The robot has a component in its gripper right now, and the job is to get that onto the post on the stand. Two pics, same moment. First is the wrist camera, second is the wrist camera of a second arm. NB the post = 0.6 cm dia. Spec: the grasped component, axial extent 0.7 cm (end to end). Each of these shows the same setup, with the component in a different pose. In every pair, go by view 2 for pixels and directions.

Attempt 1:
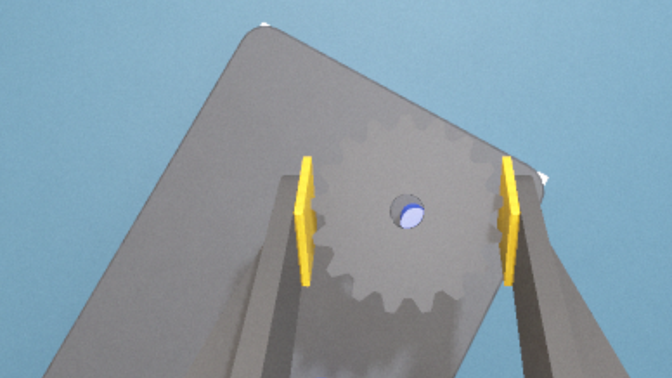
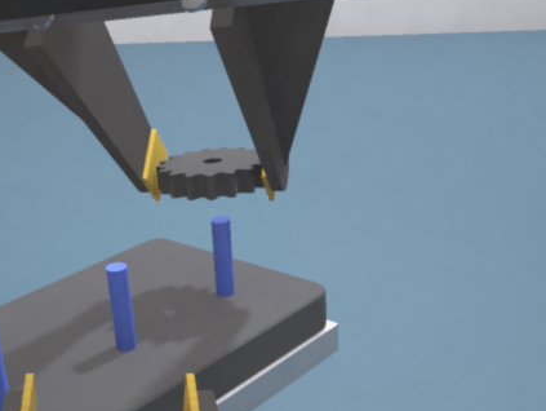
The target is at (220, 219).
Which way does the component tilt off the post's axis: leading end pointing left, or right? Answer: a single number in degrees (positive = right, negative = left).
0
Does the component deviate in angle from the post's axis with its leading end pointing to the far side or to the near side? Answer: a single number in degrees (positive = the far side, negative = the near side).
-2
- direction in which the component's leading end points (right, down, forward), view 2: [0.12, 0.93, 0.35]

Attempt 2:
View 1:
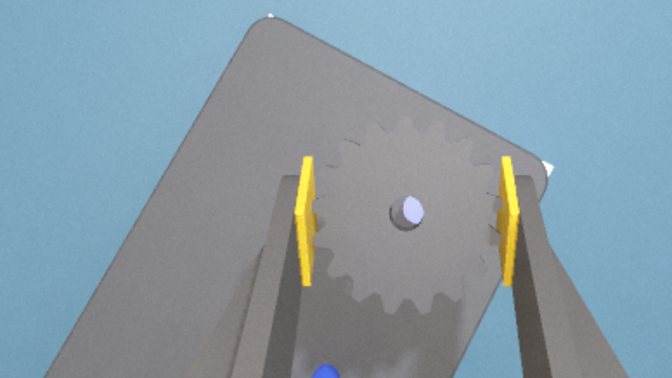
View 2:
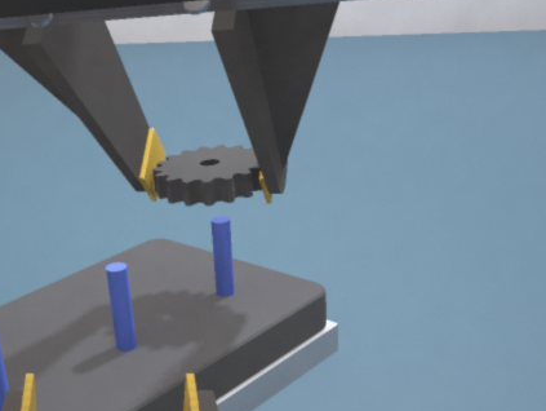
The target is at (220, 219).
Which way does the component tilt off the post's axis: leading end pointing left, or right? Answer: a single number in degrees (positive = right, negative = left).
+1
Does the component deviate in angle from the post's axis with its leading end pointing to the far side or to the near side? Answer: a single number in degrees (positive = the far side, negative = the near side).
+2
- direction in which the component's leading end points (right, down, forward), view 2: [0.15, 0.90, 0.41]

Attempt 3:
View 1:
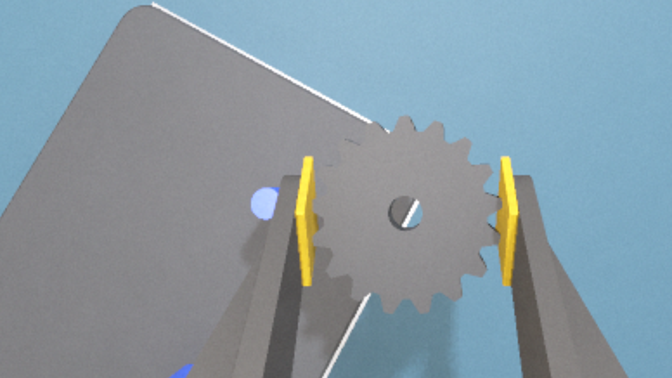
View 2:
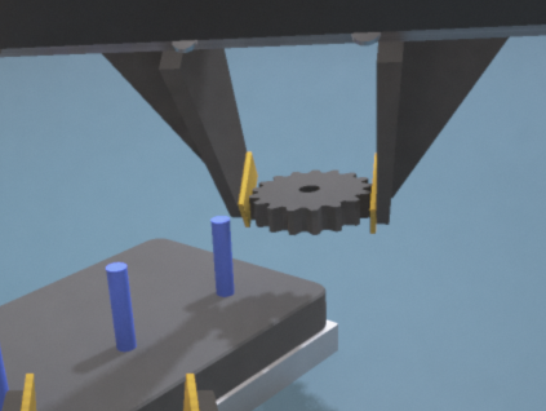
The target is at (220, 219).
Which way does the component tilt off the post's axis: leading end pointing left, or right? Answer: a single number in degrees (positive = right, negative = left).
+2
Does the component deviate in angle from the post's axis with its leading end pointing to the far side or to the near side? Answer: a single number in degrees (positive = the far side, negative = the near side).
+1
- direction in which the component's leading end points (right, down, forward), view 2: [0.16, 0.91, 0.39]

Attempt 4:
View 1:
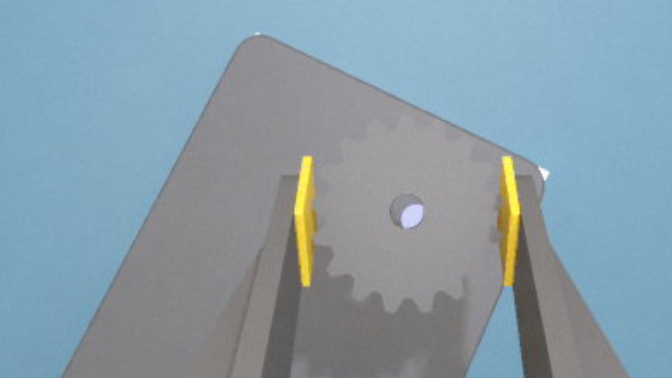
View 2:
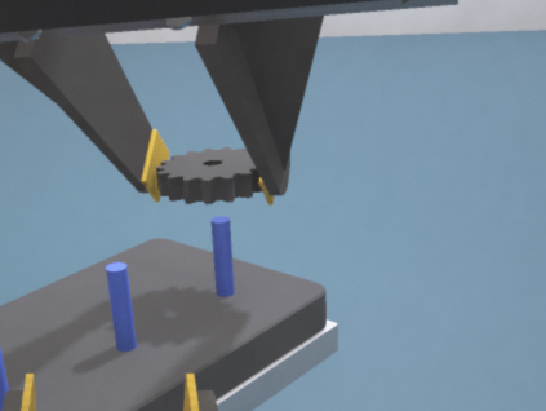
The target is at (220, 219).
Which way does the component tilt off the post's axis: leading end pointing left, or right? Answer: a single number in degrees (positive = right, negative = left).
0
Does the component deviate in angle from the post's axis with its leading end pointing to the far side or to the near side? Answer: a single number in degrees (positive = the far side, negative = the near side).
0
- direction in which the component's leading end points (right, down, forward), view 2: [0.12, 0.92, 0.38]

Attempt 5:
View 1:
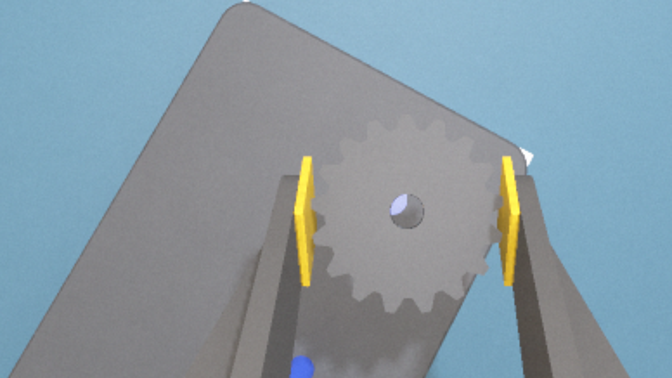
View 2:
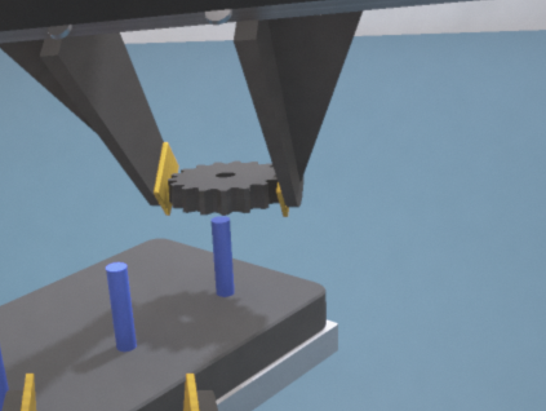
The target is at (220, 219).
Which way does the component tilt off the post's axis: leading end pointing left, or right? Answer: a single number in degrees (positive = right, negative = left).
-1
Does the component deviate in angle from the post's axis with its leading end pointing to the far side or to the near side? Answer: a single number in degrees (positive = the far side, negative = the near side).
-3
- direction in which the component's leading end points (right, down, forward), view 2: [0.11, 0.93, 0.34]

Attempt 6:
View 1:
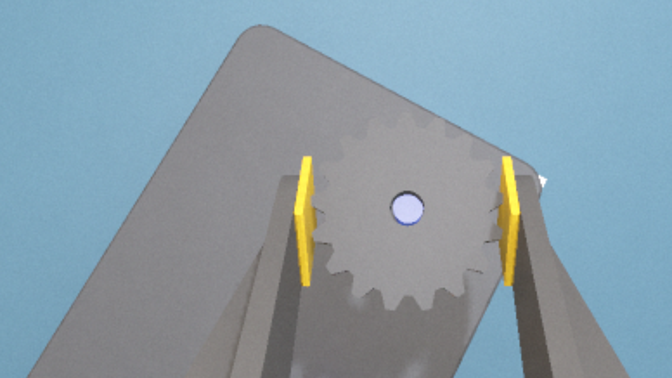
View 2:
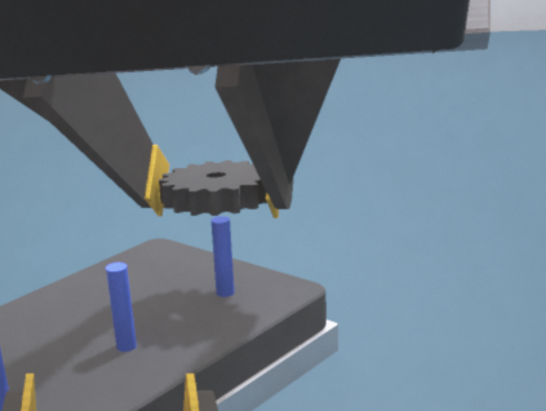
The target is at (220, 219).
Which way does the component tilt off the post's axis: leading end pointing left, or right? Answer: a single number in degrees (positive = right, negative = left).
0
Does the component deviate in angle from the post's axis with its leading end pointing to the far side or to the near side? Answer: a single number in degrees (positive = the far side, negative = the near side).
-2
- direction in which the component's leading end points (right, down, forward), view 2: [0.11, 0.93, 0.35]
